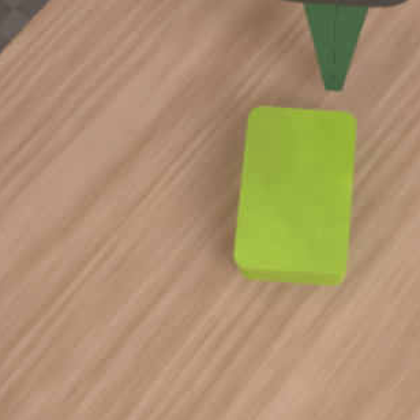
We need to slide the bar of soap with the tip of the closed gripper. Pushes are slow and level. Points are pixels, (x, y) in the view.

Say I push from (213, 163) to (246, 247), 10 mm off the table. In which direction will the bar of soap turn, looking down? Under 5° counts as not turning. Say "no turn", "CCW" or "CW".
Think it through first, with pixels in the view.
In the view, it goes mostly down.
The center of mass is at (297, 196).
The push's line passes left of the center of mass.
Pushing down, left of the center of mass, turns it counterclockwise.
Answer: CCW
